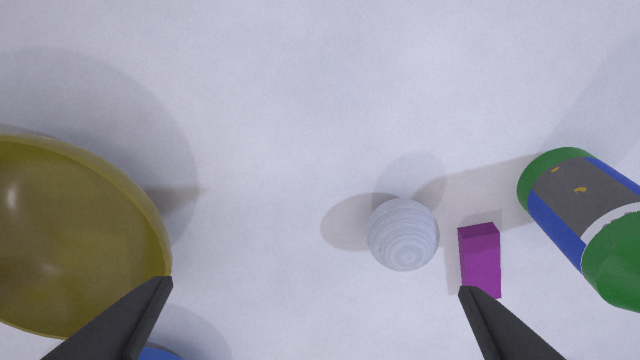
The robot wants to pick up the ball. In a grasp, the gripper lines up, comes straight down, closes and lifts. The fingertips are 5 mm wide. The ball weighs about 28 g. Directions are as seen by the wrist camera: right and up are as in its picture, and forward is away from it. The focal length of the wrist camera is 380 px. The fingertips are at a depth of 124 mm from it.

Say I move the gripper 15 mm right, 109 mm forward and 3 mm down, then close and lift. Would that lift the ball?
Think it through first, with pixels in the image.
Open fingertips: [265, 238] and [417, 243]
Their height above the table: 26 mm
Way in: a finger hits the ball at [424, 257].
Answer: No

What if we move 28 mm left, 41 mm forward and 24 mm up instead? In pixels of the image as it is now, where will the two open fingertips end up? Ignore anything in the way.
[145, 200] and [360, 207]

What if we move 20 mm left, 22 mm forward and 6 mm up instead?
[142, 250] and [384, 257]

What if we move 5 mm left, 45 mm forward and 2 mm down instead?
[200, 258] and [409, 265]

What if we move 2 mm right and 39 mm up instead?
[178, 159] and [463, 168]

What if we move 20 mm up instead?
[173, 219] and [458, 228]

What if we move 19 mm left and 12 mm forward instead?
[134, 271] and [393, 279]

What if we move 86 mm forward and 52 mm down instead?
[233, 332] and [401, 338]
